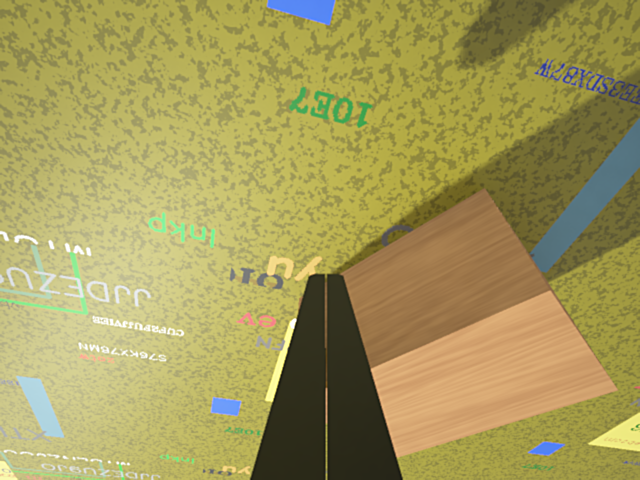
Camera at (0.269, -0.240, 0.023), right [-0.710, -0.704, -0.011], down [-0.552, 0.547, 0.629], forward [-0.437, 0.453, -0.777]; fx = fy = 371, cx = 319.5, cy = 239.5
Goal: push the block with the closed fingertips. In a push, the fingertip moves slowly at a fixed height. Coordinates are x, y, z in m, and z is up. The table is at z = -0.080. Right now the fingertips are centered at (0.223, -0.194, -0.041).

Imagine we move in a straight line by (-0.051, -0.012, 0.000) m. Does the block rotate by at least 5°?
Yes.
